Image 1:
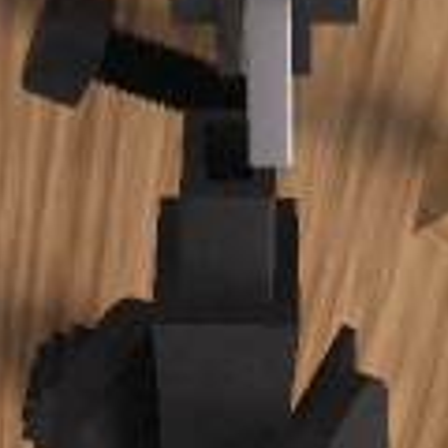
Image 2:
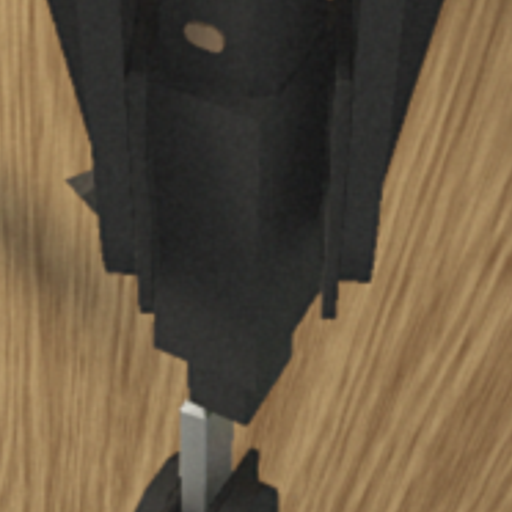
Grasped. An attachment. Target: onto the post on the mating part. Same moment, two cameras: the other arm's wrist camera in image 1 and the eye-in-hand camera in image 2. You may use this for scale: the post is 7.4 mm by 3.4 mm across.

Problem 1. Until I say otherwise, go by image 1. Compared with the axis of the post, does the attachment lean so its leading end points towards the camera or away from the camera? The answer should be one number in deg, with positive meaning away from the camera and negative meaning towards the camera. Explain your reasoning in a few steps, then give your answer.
Leading end at [228, 150]
30 mm back along its center line: [225, 418]
If it were straight, that would be at [239, 387]
The difference has a component of 32.3 px towards the camera
At about 8.66 px/mm, that's 32.3 / 8.66 = 3.7 mm
Its back end leans asin(3.7 / 30) = 7° that way, so its leading end points away from the camera
So: 7
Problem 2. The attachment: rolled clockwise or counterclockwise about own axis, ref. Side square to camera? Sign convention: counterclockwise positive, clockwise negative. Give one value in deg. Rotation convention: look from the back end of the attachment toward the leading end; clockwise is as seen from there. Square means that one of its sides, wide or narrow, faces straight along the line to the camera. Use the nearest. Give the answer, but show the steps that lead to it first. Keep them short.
Across its leading end, its midline runs from [181, 149] to [275, 151]
Square to the camera, that would run from [181, 149] to [275, 150]
So it's rolled about 0°
So: 0
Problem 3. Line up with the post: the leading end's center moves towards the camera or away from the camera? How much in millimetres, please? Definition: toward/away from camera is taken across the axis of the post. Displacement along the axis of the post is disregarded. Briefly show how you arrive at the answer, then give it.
Image 1: leading end at [228, 150], post at [271, 140]
Image 2: leading end at [241, 379], post at [208, 388]
Let g be the gap along the axis, d the offset away from image 1's camera, and s the offset to the right in image 1
s ≈ -3.5 mm
In image 1 it looks 0.7 mm out along the axis: 0.72 g - 0.69 d - 0.01 s = 0.7
In image 2 it looks 1.1 mm out along the axis: 0.7 g + 0.62 d + 0.35 s = 1.1
Solving: g = 2.2 mm, d = 1.3 mm
So: Towards, 1.3 mm
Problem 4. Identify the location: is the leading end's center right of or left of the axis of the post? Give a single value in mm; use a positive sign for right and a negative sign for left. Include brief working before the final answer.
Leading end at [228, 150], post at [271, 140]
Gap along the axis ≈ 2.2 mm
Pushed straight on, it lands at [227, 130]
Its miss has a component of 44.1 px left
Scale that way ≈ 12.73 px/mm
Offset = 44.1 / 12.73 = 3.5 mm
So: -3.5
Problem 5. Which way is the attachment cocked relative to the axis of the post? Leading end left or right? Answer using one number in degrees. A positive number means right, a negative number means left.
2
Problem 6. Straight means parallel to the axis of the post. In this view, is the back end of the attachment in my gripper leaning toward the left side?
Yes
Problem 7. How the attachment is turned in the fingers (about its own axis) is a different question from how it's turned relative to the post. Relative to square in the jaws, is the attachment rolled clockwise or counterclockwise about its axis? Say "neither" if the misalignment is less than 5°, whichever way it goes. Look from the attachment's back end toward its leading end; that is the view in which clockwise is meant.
Clockwise
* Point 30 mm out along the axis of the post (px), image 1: [277, 381]
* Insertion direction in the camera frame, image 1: [0.00, -0.66, -0.75]
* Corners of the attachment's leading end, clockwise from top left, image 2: [235, 331], [294, 356], [247, 429], [186, 403]
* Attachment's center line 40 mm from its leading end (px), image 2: [242, 103]
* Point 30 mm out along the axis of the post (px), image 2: [211, 171]
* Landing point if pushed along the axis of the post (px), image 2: [240, 393]
